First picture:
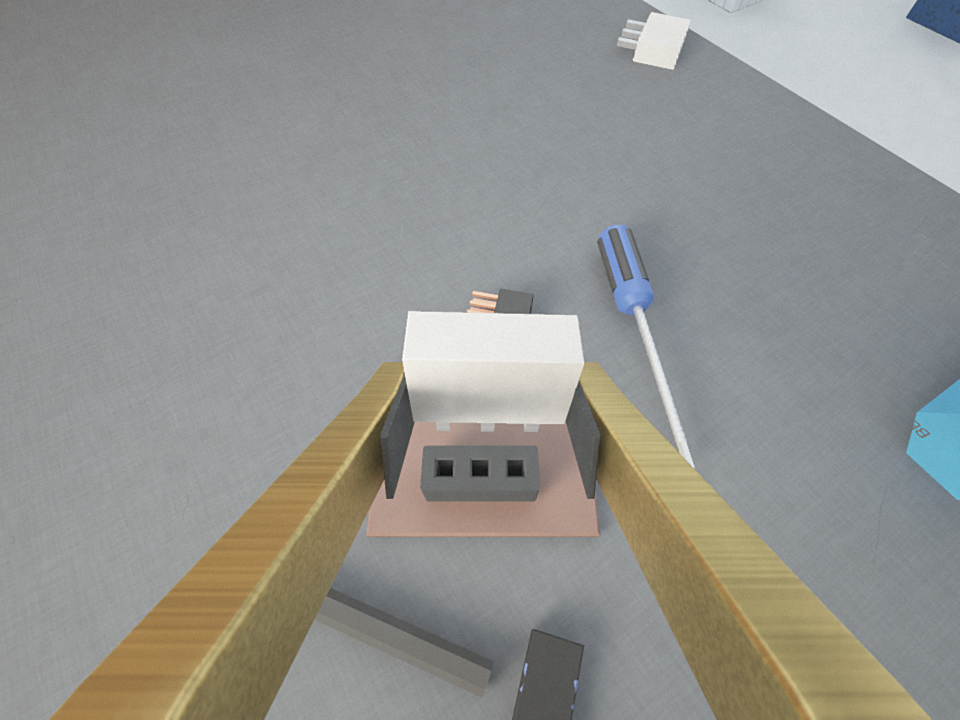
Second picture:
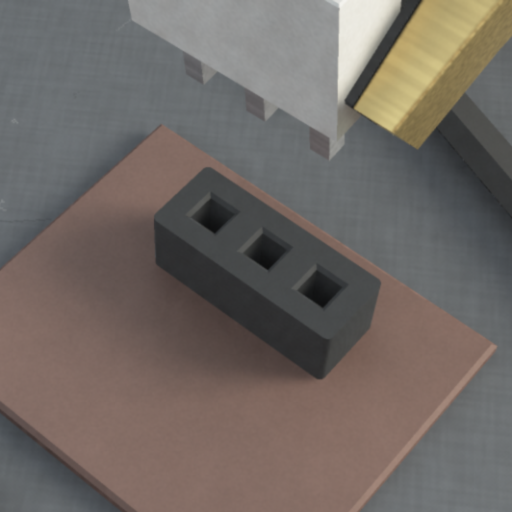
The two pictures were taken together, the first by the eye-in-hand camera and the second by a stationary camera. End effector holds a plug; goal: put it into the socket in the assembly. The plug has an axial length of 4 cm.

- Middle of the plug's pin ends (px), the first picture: (487, 425)
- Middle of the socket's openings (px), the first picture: (480, 467)
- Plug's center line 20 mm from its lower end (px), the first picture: (490, 386)
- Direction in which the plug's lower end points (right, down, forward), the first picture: [-0.04, 0.59, 0.81]
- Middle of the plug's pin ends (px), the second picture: (263, 108)
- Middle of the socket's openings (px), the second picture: (265, 249)
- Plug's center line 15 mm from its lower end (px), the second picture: (258, 41)
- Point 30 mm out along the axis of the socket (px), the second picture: (276, 138)
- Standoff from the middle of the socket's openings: 35 mm
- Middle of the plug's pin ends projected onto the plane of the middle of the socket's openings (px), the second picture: (251, 243)
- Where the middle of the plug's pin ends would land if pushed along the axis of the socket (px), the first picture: (487, 465)

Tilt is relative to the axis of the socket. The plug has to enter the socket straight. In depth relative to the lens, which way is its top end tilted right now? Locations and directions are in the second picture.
Toward the lens

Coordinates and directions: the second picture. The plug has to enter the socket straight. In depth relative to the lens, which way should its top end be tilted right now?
Away from the lens

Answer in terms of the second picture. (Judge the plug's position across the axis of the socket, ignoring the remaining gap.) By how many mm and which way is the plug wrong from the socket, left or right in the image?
2 mm left

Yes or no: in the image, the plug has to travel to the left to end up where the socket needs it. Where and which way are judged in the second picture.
No

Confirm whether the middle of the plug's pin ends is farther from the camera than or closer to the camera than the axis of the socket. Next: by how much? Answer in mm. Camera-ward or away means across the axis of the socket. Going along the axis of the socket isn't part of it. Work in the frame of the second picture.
1 mm farther

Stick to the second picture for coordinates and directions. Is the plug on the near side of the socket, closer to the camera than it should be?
No

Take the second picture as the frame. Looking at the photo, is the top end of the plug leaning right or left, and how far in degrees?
Left, 5°

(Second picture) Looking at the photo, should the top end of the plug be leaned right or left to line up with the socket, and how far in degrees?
Right, 5°

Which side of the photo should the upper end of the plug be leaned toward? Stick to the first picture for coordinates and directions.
The left.

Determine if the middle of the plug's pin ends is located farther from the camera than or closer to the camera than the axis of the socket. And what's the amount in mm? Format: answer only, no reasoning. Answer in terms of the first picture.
0 mm
